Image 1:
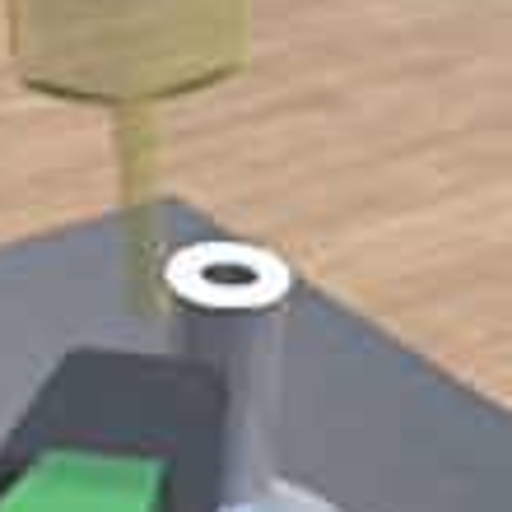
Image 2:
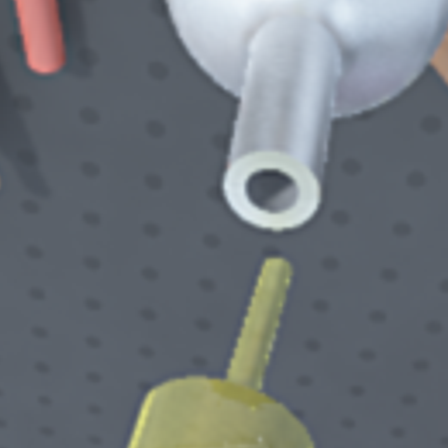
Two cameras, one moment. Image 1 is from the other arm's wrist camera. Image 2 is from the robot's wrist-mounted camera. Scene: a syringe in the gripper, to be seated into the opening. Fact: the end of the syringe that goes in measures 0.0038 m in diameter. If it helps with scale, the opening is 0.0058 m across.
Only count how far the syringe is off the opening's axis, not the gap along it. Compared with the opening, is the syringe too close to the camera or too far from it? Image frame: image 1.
Too close

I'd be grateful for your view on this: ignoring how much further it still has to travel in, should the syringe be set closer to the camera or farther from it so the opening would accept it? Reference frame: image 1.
farther

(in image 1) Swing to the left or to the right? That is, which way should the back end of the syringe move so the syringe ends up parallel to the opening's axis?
Right

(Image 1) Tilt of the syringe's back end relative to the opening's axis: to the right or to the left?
Left

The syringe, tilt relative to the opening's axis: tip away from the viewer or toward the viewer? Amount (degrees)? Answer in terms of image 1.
2° toward

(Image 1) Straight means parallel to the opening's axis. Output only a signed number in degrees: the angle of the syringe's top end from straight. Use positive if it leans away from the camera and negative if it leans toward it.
2

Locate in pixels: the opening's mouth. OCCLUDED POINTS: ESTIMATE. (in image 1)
[229, 274]

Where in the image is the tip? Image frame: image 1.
[149, 312]

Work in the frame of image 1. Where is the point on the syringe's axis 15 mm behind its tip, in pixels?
[136, 145]

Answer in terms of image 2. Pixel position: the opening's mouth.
[271, 191]

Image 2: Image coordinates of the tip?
[278, 267]

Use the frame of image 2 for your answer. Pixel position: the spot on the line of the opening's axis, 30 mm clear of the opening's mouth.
[231, 422]

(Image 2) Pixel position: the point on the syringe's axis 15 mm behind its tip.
[245, 376]

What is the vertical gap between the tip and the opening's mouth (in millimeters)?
0.3

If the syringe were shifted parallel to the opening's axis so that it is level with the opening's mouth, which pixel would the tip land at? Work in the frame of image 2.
[278, 265]

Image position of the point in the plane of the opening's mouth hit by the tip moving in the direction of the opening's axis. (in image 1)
[148, 315]

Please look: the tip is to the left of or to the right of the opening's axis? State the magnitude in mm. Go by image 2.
2.1 mm right

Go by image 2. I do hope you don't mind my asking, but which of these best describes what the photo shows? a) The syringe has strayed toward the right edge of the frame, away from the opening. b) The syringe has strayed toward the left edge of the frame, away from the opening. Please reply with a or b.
a

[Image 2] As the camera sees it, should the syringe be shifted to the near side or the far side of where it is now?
the near side
